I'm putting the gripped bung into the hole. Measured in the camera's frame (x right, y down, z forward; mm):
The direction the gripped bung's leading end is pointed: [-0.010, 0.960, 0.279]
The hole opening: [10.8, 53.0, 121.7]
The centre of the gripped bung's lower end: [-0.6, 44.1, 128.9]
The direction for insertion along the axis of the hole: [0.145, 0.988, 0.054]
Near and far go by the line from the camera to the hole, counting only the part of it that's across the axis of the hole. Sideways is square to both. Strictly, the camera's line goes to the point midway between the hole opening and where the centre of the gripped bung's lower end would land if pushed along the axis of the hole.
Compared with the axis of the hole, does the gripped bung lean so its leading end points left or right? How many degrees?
left, 8°

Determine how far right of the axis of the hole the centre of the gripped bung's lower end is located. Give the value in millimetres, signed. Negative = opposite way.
-9.9

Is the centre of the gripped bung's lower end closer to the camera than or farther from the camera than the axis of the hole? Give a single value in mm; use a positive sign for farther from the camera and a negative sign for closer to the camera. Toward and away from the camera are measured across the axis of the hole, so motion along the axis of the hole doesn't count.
+7.9

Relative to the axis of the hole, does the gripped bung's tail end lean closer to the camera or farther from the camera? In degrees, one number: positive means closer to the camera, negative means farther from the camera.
+13
